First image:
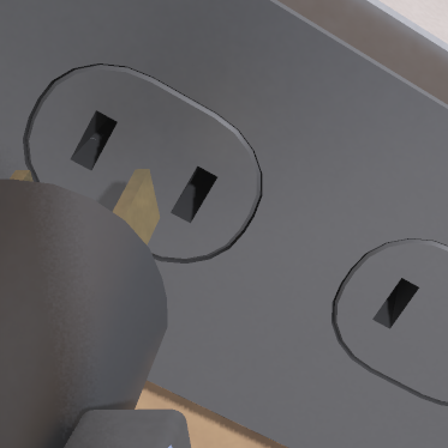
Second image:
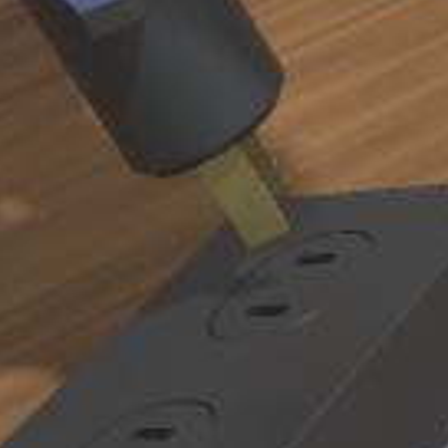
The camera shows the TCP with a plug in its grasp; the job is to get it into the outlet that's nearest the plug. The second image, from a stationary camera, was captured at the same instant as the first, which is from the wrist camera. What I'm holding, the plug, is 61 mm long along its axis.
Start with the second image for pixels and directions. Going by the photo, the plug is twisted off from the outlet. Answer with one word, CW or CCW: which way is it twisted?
CCW
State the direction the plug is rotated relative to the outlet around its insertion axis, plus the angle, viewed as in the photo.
counterclockwise, 33°
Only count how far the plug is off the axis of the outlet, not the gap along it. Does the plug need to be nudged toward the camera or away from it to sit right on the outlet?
Toward it
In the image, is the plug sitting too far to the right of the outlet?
Yes
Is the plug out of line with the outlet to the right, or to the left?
right
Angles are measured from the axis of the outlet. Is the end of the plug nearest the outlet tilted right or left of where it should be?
right
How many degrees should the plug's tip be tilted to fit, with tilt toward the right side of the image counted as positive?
-7°
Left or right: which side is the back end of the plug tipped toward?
Left
